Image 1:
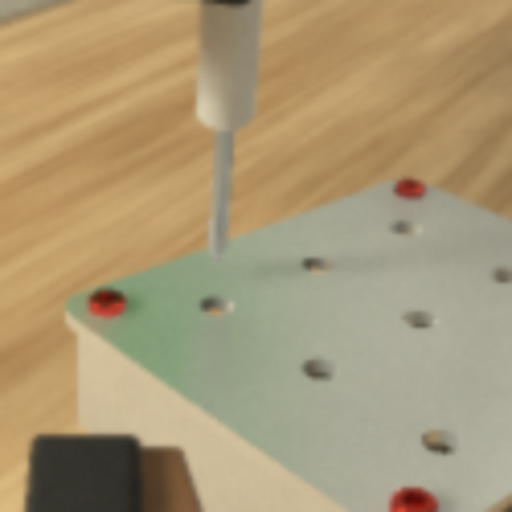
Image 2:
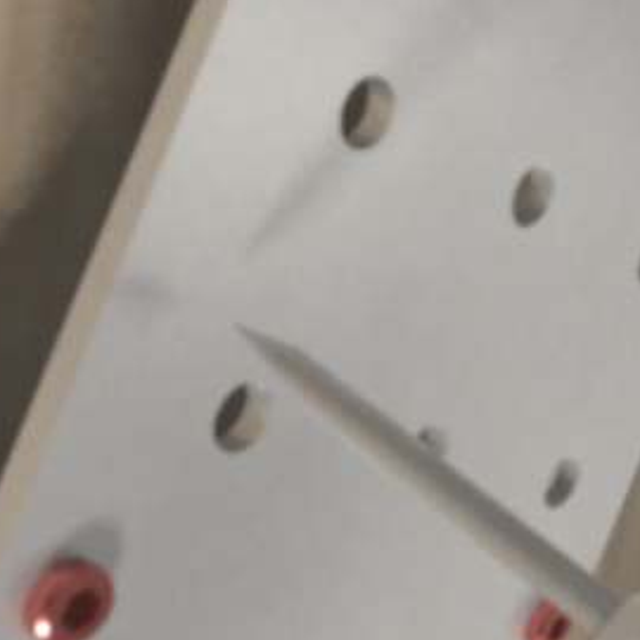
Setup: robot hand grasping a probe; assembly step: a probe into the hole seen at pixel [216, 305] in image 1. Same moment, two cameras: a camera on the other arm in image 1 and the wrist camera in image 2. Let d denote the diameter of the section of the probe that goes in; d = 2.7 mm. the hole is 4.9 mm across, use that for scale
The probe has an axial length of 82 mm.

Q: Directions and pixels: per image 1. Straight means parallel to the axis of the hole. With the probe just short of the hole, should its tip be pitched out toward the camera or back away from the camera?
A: Out toward the camera

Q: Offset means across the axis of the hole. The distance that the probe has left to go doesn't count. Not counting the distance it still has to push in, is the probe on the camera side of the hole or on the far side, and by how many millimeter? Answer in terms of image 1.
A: On the far side, 8.7 mm.

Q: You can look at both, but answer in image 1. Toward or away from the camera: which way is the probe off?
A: Away from the camera

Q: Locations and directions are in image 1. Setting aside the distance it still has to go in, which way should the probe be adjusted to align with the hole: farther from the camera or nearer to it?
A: Nearer
